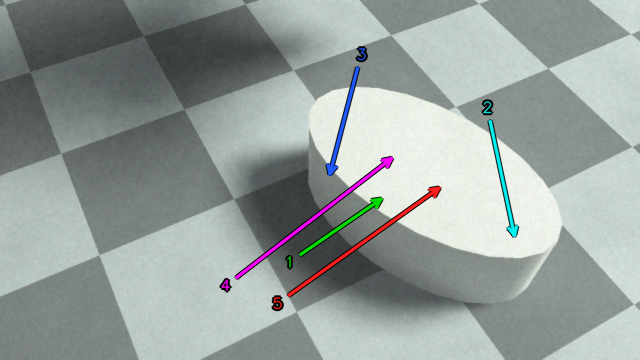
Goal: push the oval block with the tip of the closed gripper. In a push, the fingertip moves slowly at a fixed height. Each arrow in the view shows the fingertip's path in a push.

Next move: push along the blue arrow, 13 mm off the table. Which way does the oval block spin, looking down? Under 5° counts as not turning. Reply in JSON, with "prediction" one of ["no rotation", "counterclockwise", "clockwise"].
{"prediction": "counterclockwise"}
